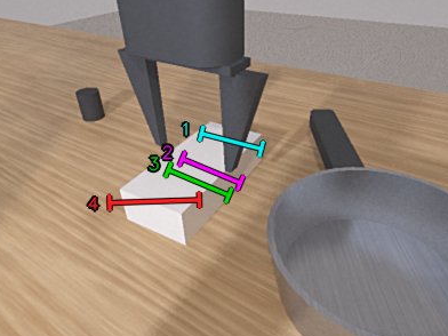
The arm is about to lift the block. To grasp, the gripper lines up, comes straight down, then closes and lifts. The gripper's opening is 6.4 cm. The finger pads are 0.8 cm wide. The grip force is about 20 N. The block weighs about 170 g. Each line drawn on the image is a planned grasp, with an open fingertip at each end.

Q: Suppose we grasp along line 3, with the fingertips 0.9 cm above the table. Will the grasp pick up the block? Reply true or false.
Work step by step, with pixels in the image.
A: Open fingertips: (168, 169) and (228, 195)
Way in: clear.
The fingers overlap it by 1.9 cm from their tips.
Width at the pads: 5.4 cm
Once gripped, the pads press on it about 5° from head-on.
Weight: about 170 g
Center of mass: (200, 173), 0.6 cm horizontally from the middle of where it's gripped
The pads can hold that.
Answer: true
